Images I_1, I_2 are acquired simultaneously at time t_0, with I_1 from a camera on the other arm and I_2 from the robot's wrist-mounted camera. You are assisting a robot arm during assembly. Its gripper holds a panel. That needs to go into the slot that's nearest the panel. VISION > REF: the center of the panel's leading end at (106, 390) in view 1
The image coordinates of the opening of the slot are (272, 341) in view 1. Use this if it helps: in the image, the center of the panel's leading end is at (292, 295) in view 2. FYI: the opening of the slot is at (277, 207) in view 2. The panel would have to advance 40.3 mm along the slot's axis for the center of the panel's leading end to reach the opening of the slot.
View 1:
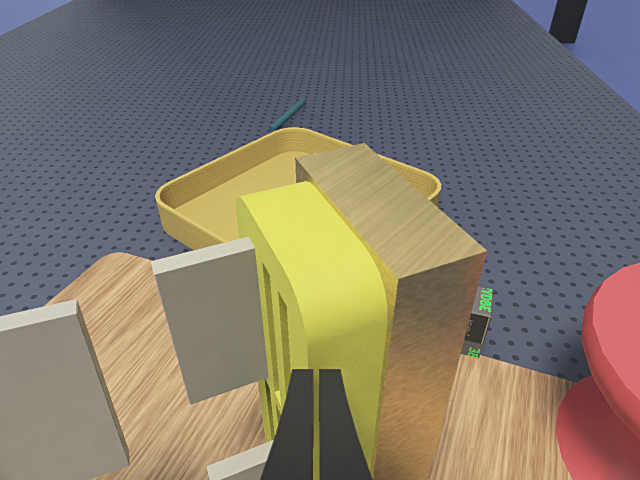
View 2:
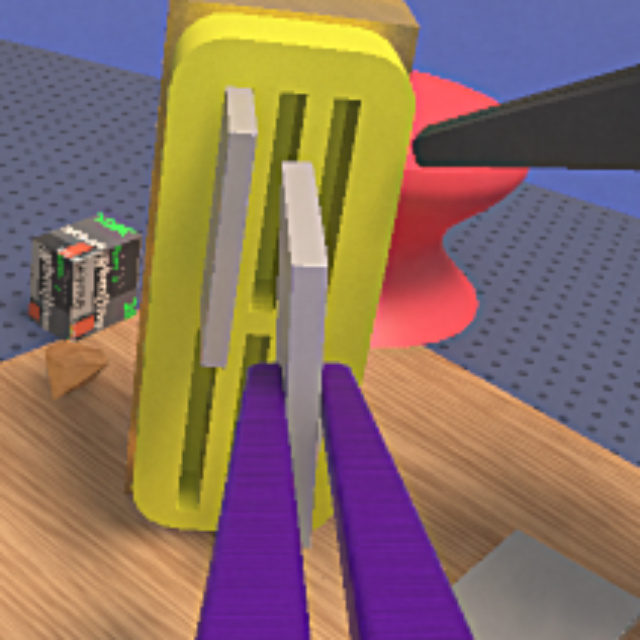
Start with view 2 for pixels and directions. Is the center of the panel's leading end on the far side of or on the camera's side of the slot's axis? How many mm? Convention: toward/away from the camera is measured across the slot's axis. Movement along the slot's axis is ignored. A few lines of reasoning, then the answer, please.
View 2: leading end at (292, 295), slot at (277, 207)
View 1: leading end at (106, 390), slot at (272, 341)
Let g be the gap along the axis, d the offset away from view 2's camera, and s the offset to the right in view 2
s ≈ 0.4 mm
In view 2 it looks 15.4 mm out along the axis: 0.42 g + 0.91 d = 15.4
In view 1 it looks 39.4 mm out along the axis: 0.98 g + 0.1 d - 0.14 s = 39.4
Solving: g = 40.4 mm, d = -1.7 mm
Answer: 1.7 mm to the camera's side
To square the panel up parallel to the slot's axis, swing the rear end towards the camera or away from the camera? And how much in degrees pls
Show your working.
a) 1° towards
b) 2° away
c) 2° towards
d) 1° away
If it were straight, the panel would be seen about 29° from end-on
It's seen about 27° from end-on
Its rear end leans 29 - 27 = 2° towards the camera, so its leading end points away from the camera
Answer: b
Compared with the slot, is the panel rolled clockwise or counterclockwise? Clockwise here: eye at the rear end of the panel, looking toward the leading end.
counterclockwise
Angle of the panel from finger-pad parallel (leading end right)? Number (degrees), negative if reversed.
2
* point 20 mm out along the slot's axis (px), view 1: (195, 366)
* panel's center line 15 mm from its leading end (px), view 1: (34, 410)
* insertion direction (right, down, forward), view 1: [0.92, -0.25, 0.31]
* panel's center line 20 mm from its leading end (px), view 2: (296, 352)
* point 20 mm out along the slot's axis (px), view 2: (283, 252)
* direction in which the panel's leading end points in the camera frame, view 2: [0.03, -0.52, 0.86]
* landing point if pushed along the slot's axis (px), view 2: (278, 199)
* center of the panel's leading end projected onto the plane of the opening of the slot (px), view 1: (272, 336)
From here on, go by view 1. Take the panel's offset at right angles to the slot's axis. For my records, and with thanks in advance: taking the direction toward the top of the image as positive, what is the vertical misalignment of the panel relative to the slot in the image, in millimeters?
+1.3 mm
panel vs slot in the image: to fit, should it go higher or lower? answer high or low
low
